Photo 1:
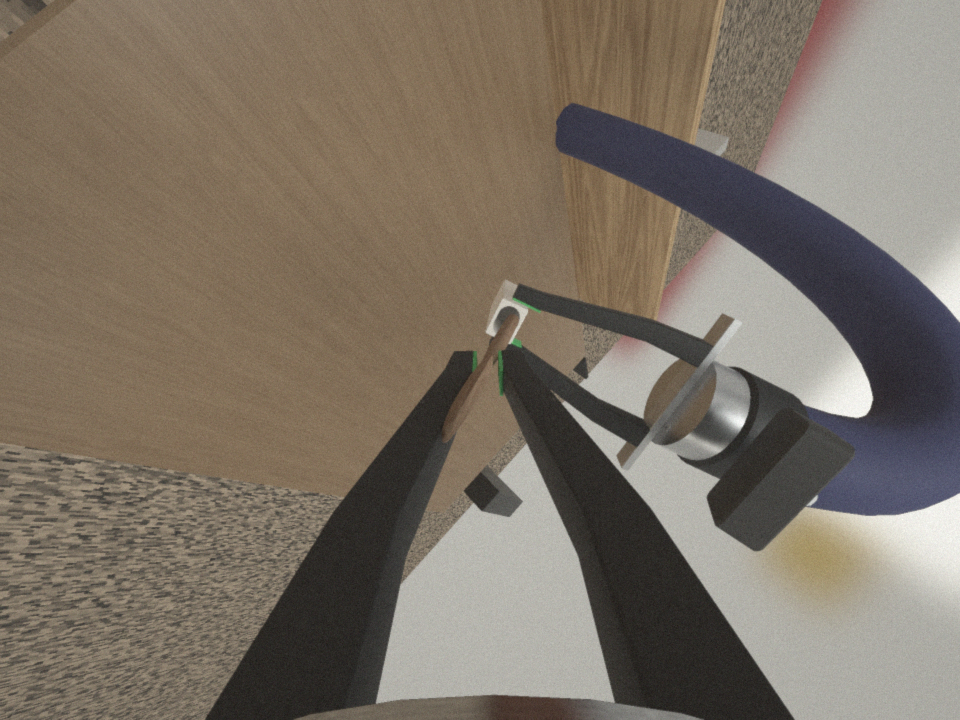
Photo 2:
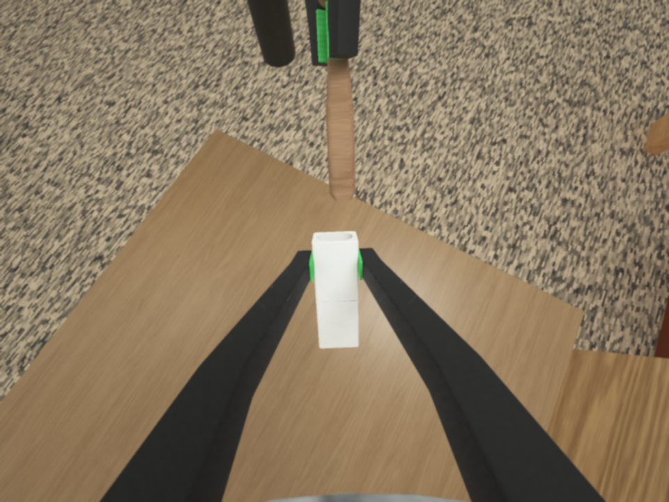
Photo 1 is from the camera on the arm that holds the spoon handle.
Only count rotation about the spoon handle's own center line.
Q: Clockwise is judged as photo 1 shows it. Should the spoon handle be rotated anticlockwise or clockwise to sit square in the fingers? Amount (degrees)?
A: 30° anticlockwise

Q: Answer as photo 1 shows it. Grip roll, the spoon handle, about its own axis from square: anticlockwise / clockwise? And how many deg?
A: 30° clockwise

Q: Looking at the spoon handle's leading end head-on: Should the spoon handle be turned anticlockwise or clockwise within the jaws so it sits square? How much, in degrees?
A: 30° clockwise

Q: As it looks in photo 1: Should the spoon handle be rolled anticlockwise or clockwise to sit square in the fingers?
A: Anticlockwise

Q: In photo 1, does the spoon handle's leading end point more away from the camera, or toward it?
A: Away
